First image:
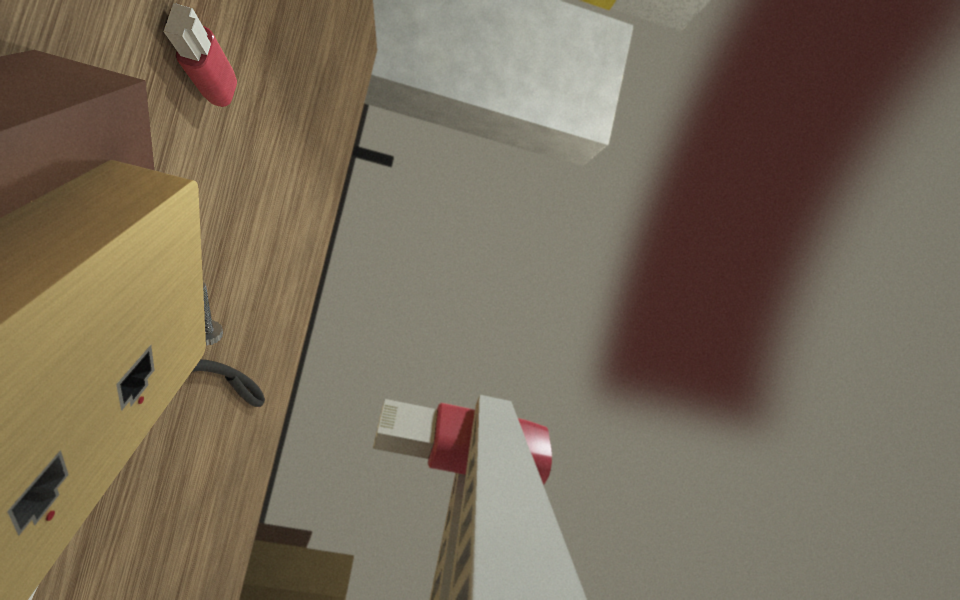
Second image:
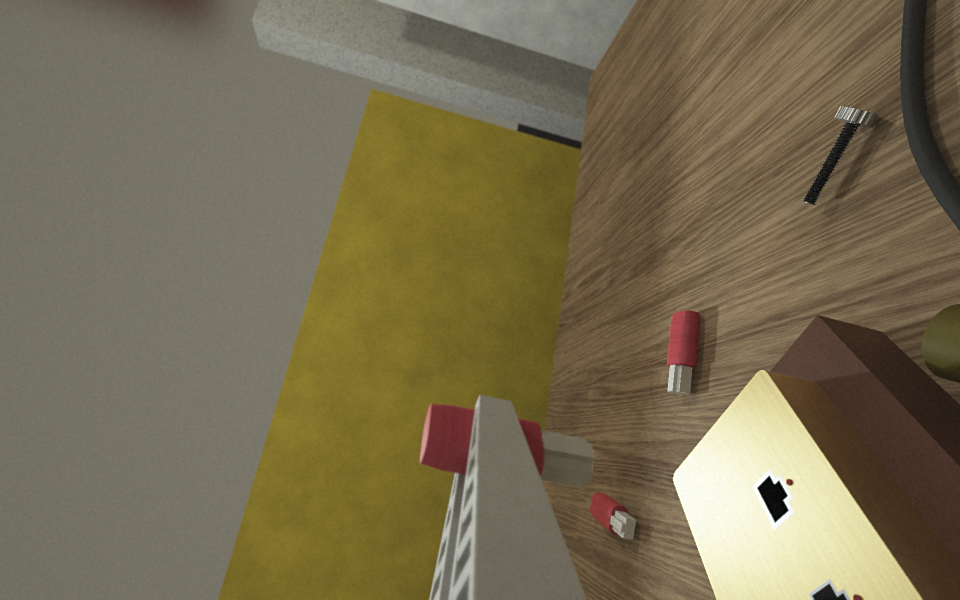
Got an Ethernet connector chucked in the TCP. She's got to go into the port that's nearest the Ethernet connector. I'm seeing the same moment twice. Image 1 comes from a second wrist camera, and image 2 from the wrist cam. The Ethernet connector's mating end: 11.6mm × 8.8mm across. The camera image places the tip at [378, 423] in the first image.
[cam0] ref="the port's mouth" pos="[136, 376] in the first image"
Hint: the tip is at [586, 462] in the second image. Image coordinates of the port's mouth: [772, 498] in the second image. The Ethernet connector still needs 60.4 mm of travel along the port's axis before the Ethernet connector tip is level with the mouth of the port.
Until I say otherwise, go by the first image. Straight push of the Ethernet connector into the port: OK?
Yes. It's lined up and straight, so push it straight in.
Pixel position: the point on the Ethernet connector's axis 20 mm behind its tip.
[451, 437]
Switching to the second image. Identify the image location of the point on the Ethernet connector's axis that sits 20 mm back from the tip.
[519, 450]
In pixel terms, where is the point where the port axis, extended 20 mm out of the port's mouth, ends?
[713, 487]
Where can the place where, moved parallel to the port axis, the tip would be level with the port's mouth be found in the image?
[771, 498]
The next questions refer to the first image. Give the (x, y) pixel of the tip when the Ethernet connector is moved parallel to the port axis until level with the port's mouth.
[136, 376]
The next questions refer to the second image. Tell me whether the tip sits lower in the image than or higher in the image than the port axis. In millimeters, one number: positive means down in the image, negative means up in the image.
-0.1
